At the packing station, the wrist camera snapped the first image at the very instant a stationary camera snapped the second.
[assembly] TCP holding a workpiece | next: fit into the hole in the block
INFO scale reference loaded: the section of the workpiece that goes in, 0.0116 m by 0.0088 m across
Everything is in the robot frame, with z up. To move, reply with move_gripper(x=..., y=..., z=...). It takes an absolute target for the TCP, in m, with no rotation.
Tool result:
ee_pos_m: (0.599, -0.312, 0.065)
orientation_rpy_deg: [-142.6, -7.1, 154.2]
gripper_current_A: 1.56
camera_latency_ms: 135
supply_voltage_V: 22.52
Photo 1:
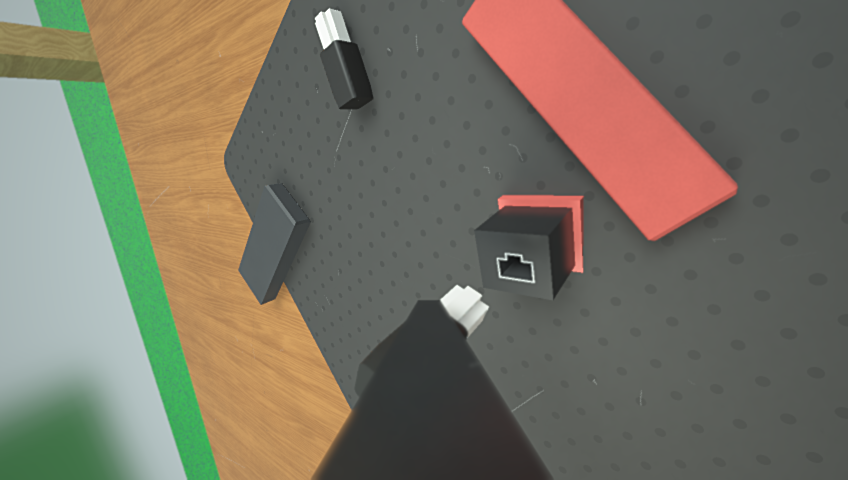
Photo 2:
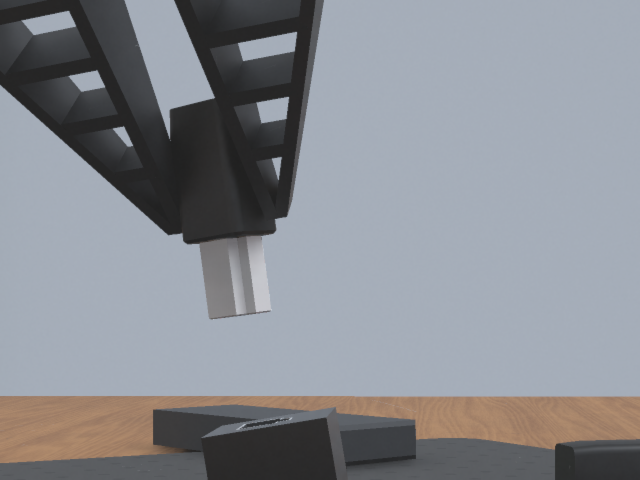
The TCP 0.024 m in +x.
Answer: move_gripper(x=0.623, y=-0.312, z=0.065)
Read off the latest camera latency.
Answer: 135 ms
